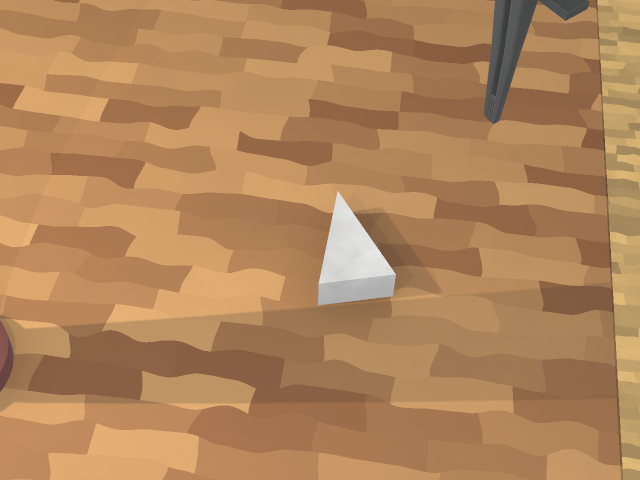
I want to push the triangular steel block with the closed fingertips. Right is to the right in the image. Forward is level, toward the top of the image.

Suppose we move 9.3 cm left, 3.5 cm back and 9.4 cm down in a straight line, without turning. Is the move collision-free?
Yes
